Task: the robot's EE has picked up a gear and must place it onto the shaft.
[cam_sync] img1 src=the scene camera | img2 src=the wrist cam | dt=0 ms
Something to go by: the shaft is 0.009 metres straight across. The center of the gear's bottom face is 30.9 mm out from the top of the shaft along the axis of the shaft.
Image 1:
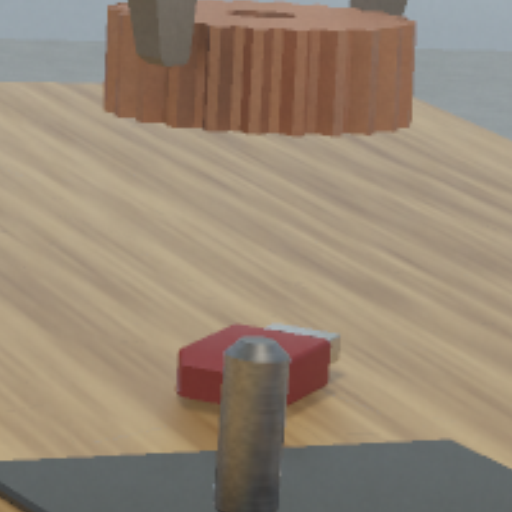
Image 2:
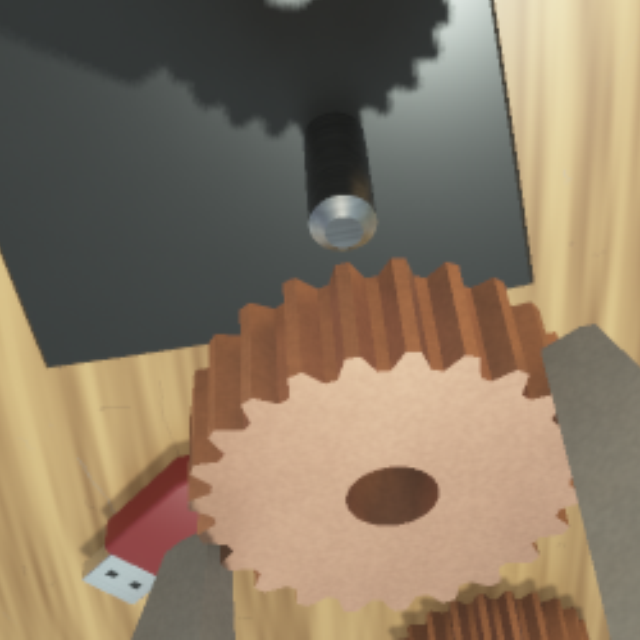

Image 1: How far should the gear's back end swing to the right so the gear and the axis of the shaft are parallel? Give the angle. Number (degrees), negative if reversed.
2
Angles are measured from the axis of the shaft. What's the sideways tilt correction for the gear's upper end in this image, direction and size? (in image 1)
Right, 2°
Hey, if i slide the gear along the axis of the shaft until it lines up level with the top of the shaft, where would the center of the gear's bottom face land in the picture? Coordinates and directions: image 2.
(360, 242)
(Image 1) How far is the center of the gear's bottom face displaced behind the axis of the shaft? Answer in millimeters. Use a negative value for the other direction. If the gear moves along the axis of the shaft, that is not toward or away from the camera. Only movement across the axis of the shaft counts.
1
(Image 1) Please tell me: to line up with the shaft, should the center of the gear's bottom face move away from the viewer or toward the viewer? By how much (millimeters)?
toward, 1 mm
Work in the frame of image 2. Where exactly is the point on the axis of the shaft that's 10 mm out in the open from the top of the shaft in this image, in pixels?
(348, 279)
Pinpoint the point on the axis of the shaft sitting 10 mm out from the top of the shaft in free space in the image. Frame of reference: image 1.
(263, 268)
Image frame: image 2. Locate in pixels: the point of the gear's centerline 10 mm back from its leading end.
(389, 469)
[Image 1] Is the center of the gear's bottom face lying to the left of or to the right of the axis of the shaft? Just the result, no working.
left
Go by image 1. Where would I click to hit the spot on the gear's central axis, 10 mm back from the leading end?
(259, 42)
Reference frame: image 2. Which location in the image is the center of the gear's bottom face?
(380, 402)
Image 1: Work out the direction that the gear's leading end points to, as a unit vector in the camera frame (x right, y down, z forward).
[-0.04, 1.00, 0.07]
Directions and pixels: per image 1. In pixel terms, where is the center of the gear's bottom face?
(256, 115)
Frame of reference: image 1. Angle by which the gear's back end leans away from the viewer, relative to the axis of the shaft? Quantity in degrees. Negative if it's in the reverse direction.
2
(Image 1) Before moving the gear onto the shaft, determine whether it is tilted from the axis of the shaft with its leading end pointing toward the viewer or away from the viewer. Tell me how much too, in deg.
toward, 2°
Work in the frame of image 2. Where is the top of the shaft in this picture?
(343, 232)
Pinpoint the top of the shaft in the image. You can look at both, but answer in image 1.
(258, 340)
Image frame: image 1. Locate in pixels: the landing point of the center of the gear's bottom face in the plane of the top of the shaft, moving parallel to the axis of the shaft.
(239, 337)
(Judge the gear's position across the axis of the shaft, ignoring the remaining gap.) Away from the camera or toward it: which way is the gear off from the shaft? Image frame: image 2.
away
